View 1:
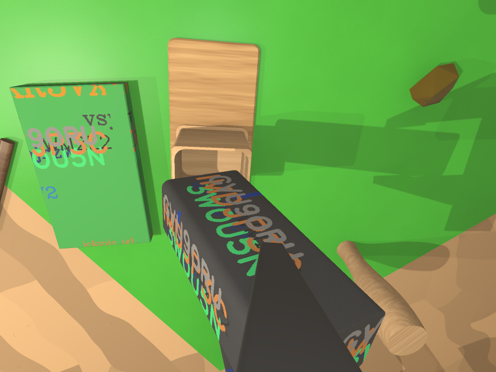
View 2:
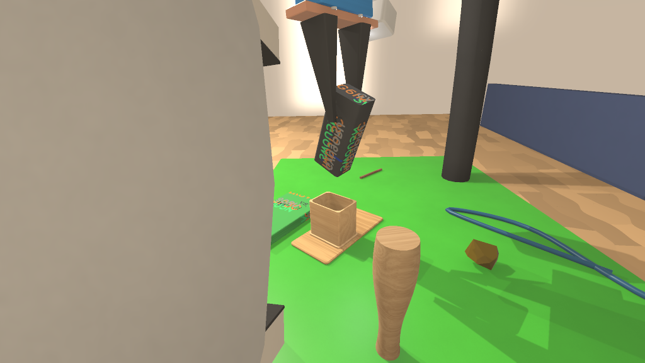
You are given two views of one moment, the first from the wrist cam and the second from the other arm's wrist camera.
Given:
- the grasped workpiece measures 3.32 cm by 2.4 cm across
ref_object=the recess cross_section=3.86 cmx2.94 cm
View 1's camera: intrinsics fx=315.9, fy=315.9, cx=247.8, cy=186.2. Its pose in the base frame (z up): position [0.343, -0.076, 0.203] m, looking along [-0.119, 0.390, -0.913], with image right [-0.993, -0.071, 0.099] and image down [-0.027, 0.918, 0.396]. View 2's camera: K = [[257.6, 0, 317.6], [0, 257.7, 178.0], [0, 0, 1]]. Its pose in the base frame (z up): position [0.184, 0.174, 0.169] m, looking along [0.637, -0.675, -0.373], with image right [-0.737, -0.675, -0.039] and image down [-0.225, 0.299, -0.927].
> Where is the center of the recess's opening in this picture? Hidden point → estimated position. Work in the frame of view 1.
[211, 176]
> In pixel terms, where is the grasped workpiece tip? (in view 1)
[202, 200]
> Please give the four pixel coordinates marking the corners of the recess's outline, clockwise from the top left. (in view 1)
[174, 148], [249, 151], [245, 202], [175, 200]
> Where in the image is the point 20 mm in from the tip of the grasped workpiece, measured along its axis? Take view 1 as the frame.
[222, 227]
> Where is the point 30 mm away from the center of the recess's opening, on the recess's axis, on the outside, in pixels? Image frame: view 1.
[211, 201]
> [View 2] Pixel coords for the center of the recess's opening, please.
[332, 201]
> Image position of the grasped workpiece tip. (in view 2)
[332, 164]
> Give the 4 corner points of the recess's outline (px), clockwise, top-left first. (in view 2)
[310, 200], [327, 191], [355, 201], [338, 212]
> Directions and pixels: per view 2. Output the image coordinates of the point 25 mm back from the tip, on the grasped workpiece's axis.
[338, 144]
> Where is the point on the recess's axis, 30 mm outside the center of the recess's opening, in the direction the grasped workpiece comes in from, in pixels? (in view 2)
[332, 174]
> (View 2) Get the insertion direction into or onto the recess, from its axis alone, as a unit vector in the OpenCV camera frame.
[0.04, 0.93, 0.37]
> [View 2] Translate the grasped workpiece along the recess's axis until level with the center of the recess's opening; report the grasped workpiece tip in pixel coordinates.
[332, 198]
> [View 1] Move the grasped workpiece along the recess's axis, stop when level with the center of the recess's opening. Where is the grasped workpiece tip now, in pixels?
[204, 167]
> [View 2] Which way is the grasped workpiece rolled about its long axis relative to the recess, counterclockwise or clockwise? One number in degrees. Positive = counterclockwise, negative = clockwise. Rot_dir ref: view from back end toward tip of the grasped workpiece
0
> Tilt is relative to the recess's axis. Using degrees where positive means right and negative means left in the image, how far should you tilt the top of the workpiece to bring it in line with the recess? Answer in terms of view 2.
-14°
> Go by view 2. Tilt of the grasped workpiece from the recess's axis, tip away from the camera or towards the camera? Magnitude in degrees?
20 degrees away
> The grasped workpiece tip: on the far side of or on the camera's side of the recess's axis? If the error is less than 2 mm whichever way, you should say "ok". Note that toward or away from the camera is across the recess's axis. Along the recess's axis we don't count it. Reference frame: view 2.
Far side
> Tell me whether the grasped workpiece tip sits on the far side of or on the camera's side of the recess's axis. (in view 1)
Camera's side
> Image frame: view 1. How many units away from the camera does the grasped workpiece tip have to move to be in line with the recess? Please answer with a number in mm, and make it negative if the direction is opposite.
4.7
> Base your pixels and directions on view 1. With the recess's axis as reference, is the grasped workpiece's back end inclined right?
Yes
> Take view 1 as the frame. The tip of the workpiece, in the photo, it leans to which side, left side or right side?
left
